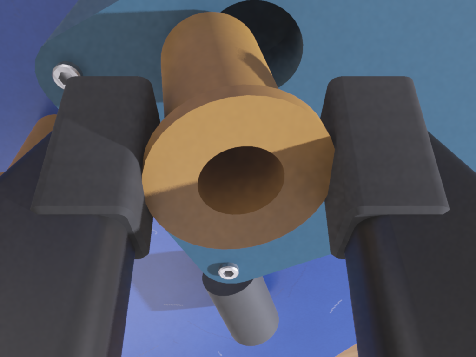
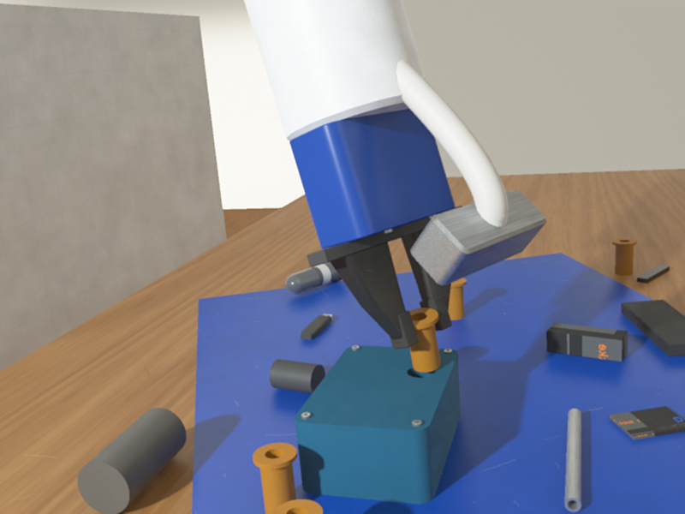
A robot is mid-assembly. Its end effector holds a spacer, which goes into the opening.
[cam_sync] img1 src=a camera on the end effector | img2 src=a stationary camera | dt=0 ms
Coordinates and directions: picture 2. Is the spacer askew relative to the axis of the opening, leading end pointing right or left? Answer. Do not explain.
right
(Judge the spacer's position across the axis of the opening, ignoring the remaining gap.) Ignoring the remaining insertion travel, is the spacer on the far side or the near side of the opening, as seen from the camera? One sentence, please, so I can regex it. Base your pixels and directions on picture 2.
It is on the far side.
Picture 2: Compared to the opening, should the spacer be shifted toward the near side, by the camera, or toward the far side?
Toward the near side, 5 mm.
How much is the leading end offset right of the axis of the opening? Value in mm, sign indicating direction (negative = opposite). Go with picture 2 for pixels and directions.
3
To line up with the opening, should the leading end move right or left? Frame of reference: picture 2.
left
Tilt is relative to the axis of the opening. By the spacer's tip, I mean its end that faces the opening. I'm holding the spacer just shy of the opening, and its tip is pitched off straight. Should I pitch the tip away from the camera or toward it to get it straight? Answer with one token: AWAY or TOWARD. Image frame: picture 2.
TOWARD
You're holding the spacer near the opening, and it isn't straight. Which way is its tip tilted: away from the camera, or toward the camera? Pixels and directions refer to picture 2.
away
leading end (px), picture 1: (210, 61)
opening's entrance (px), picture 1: (253, 50)
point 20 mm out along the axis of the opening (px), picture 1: (257, 126)
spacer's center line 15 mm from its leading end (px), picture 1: (224, 114)
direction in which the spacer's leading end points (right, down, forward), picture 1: [-0.16, -0.62, 0.76]
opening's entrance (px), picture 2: (421, 371)
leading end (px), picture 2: (426, 364)
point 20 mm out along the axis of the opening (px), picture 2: (418, 334)
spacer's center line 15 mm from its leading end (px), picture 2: (422, 339)
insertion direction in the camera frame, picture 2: [0.08, 0.96, 0.25]
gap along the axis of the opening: 1 mm
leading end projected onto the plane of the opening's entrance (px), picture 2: (426, 367)
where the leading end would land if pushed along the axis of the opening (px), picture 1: (211, 57)
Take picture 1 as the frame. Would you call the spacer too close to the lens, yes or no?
No
